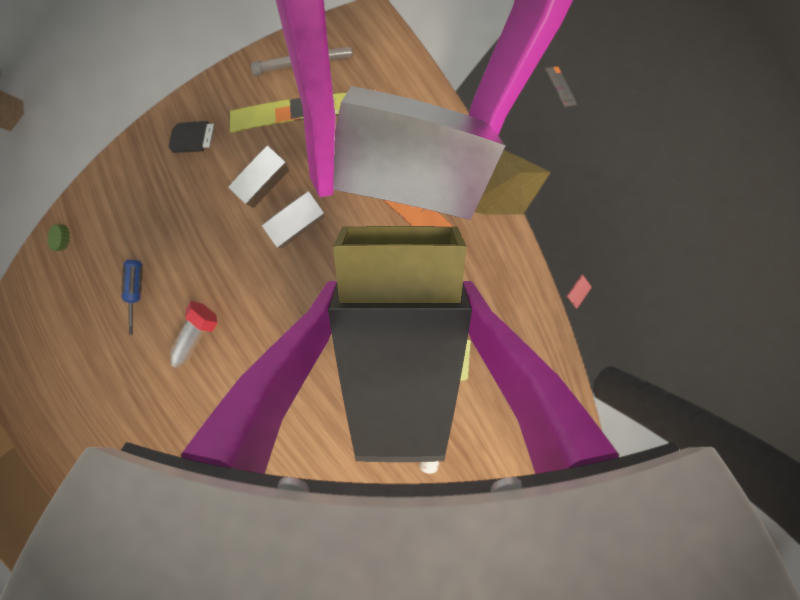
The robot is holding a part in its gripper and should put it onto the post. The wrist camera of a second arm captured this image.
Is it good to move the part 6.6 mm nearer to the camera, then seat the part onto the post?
Not yet. Tilt the part's rear end 15° to the left and 15° further from the camera, pivoting on its leading end. Then make that move, and guide it straight on.
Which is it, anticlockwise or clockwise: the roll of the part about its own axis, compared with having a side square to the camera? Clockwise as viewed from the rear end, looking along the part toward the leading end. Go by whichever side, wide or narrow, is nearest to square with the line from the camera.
anticlockwise
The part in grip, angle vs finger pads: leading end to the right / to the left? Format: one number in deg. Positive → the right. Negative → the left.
-8
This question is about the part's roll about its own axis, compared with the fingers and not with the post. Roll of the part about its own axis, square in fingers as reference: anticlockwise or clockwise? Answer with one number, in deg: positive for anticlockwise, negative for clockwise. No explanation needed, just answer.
-27
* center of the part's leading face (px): [400, 186]
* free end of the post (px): [399, 235]
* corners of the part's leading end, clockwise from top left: [337, 159], [460, 187], [470, 220], [325, 189]
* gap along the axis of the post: 15.9 mm
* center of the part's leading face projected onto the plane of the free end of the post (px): [400, 228]
